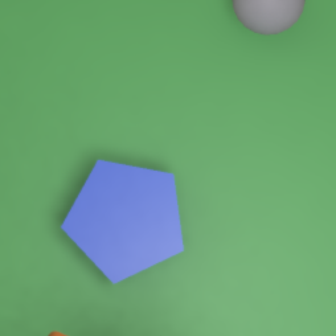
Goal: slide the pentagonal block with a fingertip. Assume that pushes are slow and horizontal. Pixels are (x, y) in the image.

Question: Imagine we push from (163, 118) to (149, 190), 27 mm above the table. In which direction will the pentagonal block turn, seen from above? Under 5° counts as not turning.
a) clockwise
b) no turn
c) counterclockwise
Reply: a
